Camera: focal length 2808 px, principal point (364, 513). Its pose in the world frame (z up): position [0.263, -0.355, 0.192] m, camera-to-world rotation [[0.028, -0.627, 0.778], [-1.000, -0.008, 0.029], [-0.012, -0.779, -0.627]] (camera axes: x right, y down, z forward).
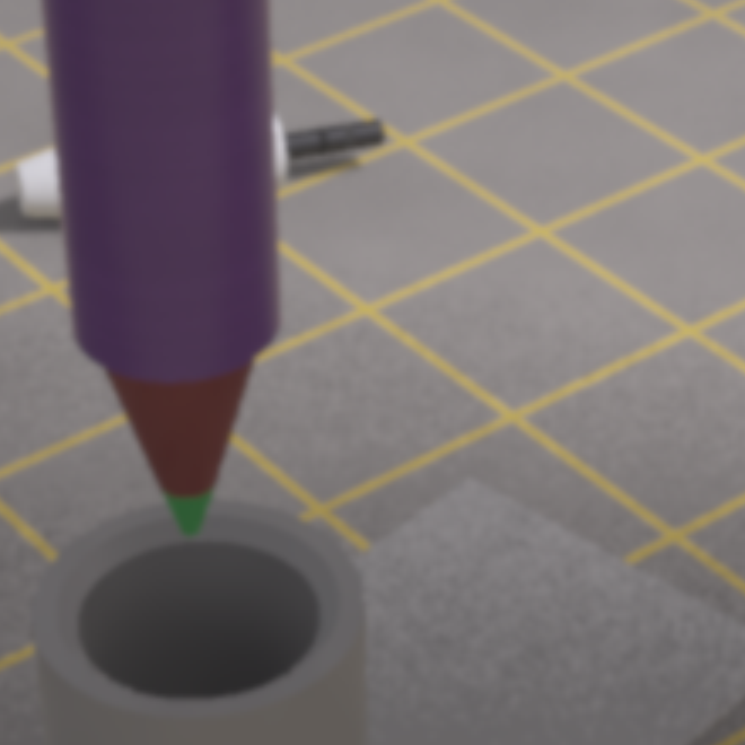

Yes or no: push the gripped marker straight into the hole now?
Yes. It's lined up and straight, so guide it straight in.
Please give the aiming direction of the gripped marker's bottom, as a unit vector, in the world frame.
[0.00, 0.00, -1.00]
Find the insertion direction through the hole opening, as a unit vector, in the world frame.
[0.00, 0.00, -1.00]
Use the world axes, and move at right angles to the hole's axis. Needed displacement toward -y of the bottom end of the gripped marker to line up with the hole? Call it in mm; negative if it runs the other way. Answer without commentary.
+0.4
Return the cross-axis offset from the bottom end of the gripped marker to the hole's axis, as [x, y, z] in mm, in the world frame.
[-1.3, -0.4, 0.0]
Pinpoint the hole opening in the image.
(198, 603)
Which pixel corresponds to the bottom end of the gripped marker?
(190, 530)
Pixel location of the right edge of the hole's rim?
(320, 595)
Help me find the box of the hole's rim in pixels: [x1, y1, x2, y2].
[76, 526, 319, 685]
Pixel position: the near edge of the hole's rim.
(203, 685)
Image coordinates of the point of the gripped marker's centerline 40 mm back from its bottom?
(163, 113)
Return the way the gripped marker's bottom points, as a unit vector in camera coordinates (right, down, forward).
[0.01, 0.78, 0.63]
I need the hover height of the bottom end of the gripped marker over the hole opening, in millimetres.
6.9 mm
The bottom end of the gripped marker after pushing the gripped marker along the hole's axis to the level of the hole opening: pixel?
(194, 593)
